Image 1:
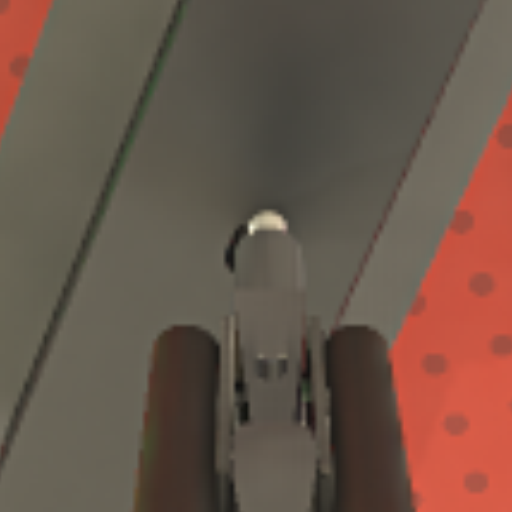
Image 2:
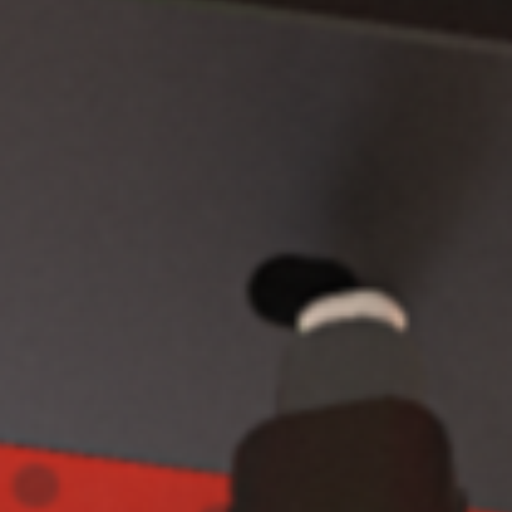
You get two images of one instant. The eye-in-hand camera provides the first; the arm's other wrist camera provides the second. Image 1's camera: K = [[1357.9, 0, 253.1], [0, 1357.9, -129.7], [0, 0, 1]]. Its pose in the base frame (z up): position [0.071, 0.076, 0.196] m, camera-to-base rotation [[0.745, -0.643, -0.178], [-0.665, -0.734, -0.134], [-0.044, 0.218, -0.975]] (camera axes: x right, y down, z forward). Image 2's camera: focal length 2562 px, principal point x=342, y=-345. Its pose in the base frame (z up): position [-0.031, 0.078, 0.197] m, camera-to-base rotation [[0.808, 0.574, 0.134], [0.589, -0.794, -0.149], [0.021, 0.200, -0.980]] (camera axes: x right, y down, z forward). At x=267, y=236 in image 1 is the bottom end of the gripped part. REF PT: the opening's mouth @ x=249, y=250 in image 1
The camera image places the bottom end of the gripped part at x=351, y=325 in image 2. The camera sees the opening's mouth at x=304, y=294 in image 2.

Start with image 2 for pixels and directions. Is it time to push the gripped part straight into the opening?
No. Swing the gripped part's rear end 3° toward the camera, pivoting on its tip. Roll it 21° clockwise, as seen from its rear end. Shift the gripped part 2.9 mm left and 1.7 mm toward the camera. Then push it straight in.

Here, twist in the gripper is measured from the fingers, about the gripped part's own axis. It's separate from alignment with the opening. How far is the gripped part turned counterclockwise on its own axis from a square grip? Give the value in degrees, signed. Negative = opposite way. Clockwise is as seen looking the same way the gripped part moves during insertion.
0
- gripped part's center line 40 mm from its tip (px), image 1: x=272, y=462
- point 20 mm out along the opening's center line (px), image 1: x=240, y=343
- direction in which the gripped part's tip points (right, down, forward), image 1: [0.00, -0.25, 0.97]
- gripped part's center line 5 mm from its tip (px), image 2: x=351, y=366
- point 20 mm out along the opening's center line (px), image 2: x=307, y=453
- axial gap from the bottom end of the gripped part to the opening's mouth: 1.1 mm
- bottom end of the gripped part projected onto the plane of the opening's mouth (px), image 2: x=350, y=317
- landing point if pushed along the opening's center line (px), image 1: x=268, y=231

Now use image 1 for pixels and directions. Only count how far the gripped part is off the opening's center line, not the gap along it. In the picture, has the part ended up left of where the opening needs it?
No

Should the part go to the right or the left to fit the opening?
It should go to the left.

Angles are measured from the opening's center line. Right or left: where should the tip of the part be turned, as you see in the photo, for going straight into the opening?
right
